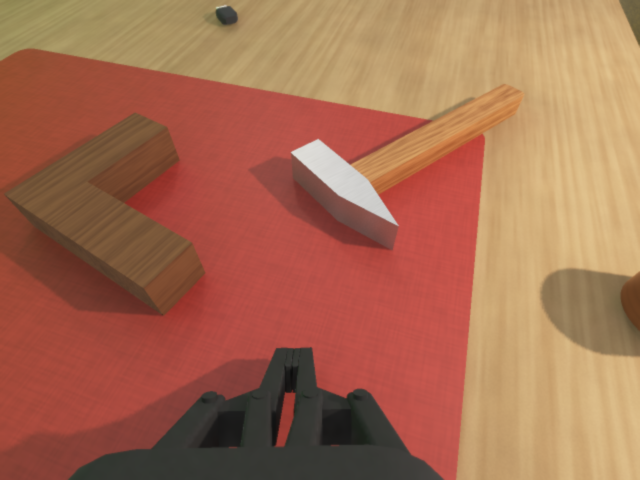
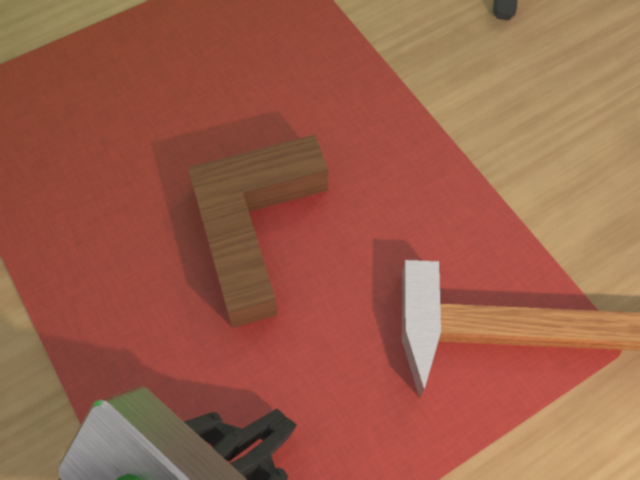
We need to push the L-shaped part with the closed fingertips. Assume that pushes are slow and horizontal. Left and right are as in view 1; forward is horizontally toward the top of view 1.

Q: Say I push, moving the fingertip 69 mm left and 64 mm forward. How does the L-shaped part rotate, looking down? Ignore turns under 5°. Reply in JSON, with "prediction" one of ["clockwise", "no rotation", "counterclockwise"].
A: {"prediction": "no rotation"}
